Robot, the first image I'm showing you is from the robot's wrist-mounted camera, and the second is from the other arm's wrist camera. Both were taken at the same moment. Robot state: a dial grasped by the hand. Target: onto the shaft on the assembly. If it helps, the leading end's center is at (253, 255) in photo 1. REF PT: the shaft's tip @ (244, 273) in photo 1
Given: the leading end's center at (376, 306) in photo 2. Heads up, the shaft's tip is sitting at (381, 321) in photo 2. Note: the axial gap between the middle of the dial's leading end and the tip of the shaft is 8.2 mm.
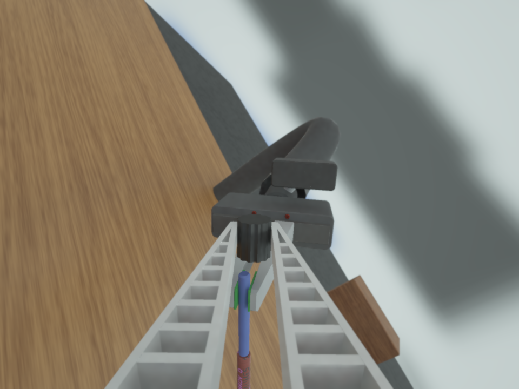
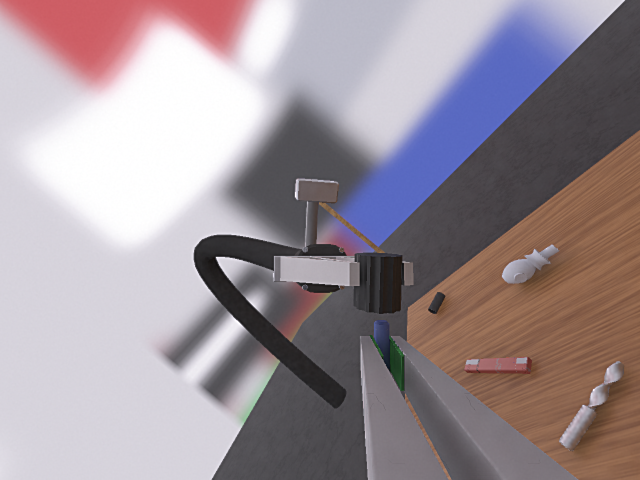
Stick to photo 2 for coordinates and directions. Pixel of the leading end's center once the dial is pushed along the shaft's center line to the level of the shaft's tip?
(377, 325)

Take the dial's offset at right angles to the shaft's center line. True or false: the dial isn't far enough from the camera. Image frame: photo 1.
False

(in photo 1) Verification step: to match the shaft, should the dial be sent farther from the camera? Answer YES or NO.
NO

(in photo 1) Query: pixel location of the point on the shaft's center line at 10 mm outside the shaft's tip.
(244, 259)

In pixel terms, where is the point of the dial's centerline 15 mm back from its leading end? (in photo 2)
(377, 273)

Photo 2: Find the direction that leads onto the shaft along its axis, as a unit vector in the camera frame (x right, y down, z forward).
[0.00, 1.00, -0.09]

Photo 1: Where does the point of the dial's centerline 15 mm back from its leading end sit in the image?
(254, 232)

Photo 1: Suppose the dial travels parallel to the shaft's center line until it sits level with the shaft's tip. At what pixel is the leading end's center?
(253, 266)

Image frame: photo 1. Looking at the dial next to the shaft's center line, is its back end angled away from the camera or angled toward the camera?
Away

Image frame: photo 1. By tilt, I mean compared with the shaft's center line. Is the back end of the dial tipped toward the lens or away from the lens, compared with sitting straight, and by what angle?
Away from the lens, 7°

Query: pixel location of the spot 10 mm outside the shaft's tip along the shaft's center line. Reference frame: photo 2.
(381, 299)

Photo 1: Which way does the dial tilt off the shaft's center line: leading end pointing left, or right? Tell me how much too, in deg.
0°
